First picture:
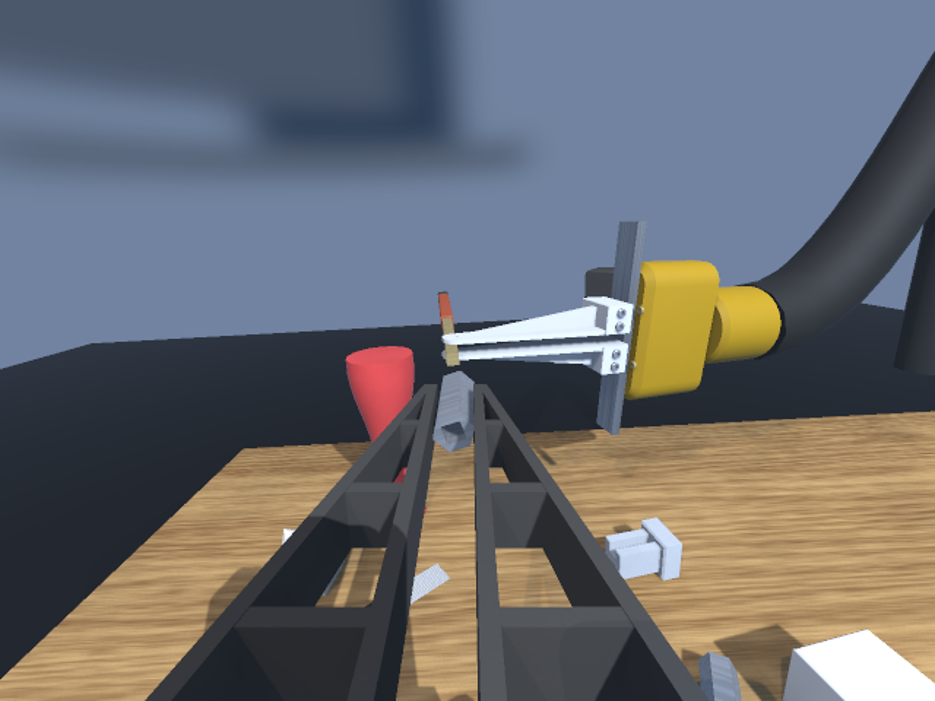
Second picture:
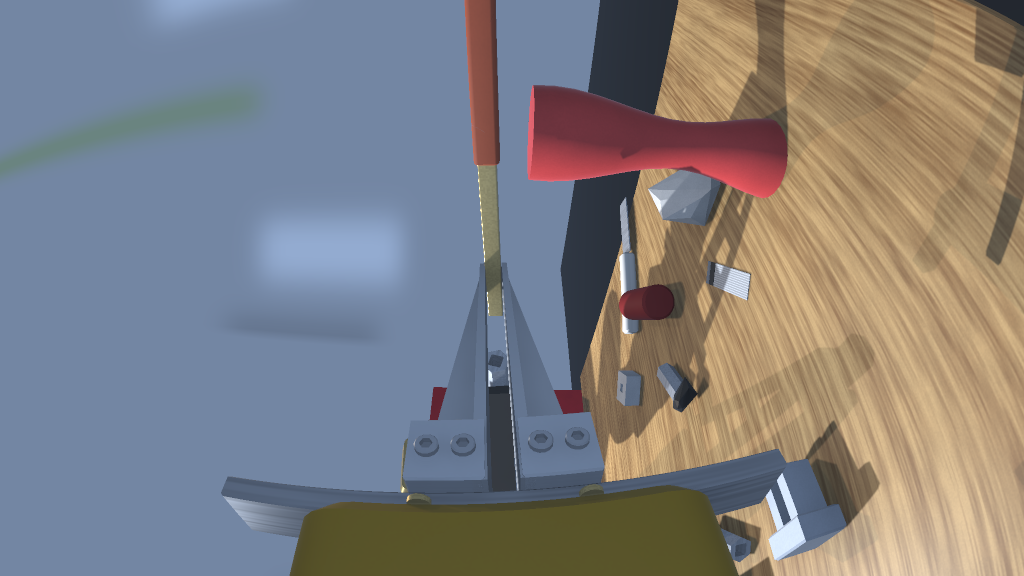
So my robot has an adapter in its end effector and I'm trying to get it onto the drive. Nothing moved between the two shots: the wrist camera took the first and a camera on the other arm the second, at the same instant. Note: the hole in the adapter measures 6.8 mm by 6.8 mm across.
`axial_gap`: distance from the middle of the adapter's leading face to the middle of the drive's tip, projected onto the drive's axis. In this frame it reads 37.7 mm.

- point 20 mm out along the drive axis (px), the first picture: (455, 374)
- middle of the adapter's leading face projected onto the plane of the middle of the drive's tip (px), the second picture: (492, 310)
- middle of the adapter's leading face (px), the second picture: (495, 360)
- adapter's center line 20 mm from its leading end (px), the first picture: (455, 408)
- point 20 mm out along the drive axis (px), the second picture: (497, 339)
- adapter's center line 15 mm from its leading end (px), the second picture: (497, 375)
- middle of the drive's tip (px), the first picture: (452, 359)
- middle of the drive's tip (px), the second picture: (495, 310)
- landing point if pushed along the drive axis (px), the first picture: (452, 356)
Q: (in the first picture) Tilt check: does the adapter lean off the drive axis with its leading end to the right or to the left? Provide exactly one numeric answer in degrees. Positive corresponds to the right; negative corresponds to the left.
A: 5.2
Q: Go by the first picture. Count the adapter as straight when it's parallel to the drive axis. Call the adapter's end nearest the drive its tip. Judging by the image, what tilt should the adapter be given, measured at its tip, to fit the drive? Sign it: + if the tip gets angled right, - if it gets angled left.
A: -5.2°
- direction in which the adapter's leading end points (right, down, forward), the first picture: [0.00, -0.31, 0.95]
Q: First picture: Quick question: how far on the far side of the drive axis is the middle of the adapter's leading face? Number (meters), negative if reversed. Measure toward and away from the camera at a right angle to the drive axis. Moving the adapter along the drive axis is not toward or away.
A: -0.002
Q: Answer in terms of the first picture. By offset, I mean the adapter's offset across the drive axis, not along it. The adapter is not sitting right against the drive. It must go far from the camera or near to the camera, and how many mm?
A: Far from the camera, by 2 mm.
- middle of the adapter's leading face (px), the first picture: (457, 386)
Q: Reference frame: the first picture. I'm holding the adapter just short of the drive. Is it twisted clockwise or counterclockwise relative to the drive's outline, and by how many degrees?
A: Counterclockwise, 15.8 degrees.
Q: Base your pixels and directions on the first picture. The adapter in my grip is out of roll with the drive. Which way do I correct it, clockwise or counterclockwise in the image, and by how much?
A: Clockwise, by 15.8°.
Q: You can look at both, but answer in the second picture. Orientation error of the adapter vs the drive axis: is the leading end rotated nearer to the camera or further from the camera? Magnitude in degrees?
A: nearer, 5.2 degrees
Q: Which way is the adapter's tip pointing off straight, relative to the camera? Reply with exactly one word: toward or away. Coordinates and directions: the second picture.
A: toward
